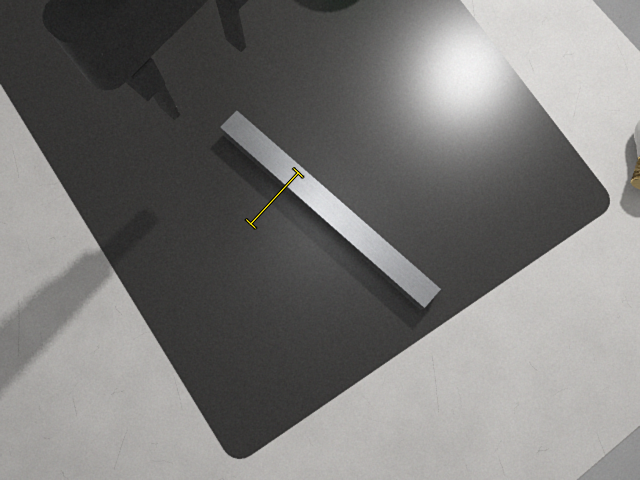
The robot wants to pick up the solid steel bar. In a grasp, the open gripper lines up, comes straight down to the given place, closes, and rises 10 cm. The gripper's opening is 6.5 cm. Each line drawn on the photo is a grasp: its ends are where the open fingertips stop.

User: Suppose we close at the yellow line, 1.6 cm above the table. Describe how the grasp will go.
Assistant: A finger hits the solid steel bar on the way in.

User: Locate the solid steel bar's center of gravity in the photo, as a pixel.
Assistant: (327, 209)
